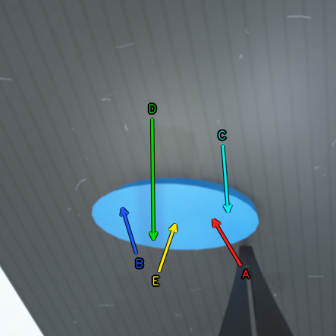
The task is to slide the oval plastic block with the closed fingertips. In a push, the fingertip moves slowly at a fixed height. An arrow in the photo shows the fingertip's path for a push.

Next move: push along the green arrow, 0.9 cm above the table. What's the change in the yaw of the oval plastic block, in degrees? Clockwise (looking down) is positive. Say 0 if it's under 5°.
-43
